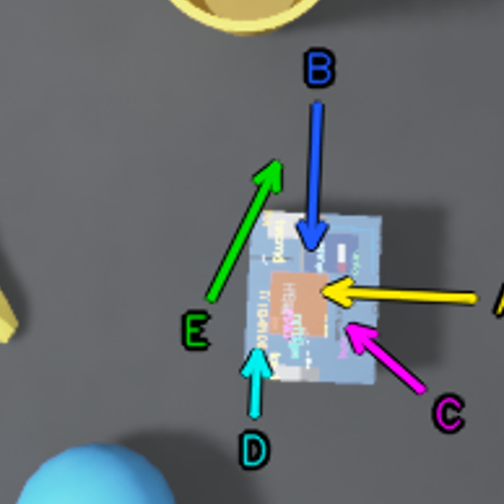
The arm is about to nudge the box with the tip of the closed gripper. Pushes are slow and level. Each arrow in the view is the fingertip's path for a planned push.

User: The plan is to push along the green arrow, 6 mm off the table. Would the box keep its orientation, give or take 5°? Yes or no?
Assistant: No
